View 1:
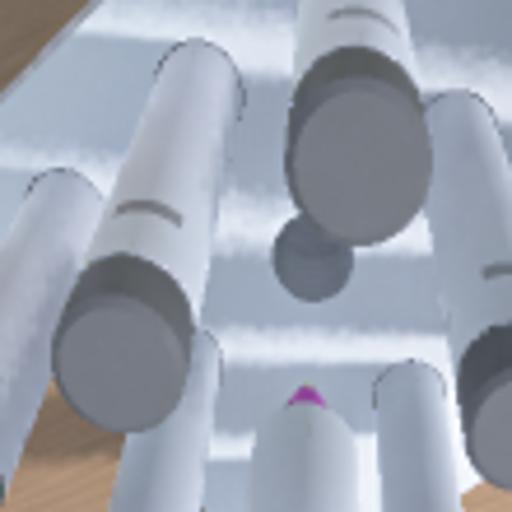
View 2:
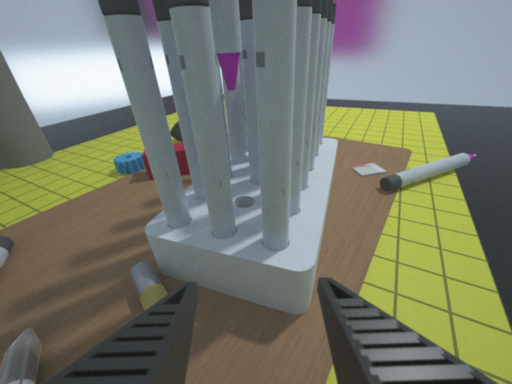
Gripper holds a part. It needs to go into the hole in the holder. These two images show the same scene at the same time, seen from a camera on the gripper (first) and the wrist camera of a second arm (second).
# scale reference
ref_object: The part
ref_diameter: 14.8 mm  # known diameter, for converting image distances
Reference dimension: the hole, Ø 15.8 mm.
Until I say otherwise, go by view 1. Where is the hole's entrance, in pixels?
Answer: x=312, y=258
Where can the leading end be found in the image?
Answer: x=307, y=385
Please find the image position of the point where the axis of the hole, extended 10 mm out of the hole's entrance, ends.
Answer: x=312, y=276
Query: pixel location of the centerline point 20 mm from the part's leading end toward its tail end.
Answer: x=305, y=442
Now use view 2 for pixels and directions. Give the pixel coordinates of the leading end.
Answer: x=232, y=101
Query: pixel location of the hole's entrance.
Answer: x=244, y=201
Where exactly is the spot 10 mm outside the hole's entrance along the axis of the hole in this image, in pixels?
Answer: x=243, y=190
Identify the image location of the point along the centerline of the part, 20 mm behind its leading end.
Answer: x=229, y=62
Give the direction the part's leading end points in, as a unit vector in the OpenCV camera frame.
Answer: [0.05, 0.85, 0.53]
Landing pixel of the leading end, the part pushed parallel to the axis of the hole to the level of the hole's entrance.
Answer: x=242, y=199
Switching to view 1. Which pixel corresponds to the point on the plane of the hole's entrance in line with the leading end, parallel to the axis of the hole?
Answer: x=312, y=239
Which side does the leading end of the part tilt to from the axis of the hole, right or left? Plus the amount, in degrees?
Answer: 0°
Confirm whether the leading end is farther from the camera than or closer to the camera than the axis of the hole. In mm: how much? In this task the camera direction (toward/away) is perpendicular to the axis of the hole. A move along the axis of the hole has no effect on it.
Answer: 3 mm closer
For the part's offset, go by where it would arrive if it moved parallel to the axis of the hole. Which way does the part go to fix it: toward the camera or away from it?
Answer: Away from the camera, 3 mm.
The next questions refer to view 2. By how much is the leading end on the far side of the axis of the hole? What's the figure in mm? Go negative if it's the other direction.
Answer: 3
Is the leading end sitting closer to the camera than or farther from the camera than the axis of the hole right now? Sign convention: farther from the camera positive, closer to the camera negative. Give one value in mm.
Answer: 3
